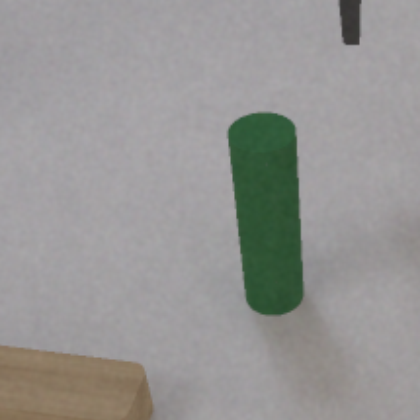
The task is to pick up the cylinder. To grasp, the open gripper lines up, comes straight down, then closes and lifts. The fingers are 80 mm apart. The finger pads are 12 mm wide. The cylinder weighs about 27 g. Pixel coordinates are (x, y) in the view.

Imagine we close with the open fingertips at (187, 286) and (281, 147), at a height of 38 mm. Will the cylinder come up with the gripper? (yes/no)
yes
